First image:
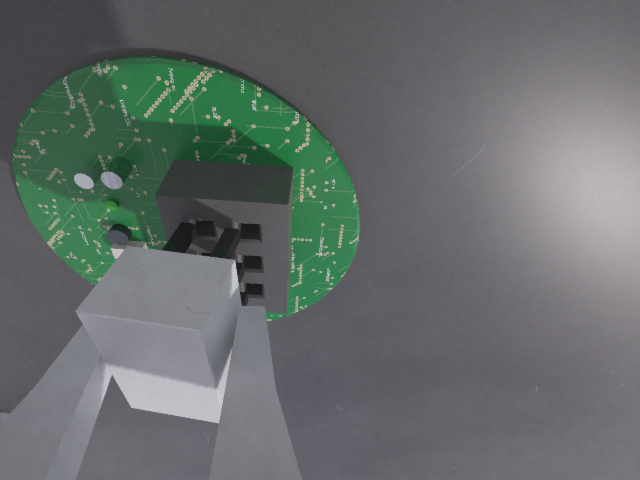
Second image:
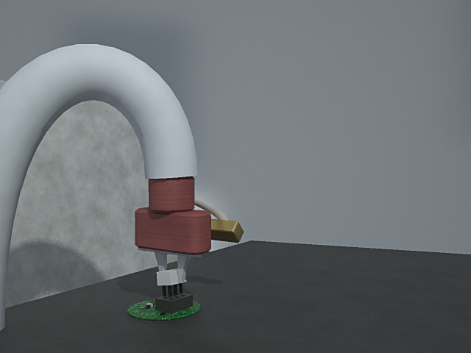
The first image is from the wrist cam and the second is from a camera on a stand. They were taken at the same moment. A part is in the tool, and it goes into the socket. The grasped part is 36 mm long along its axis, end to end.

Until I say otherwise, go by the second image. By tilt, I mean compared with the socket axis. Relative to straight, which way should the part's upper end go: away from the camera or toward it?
Its upper end should go toward the camera.

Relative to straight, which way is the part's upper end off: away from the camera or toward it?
Its upper end is off away from the camera.

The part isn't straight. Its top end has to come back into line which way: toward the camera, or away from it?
toward

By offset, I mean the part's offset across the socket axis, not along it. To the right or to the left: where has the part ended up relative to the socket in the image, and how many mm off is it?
To the left, 2 mm

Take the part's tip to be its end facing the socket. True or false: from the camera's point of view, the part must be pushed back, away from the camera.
False

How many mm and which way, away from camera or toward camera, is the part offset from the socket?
3 mm away from the camera.

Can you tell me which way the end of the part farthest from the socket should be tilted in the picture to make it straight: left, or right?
Right
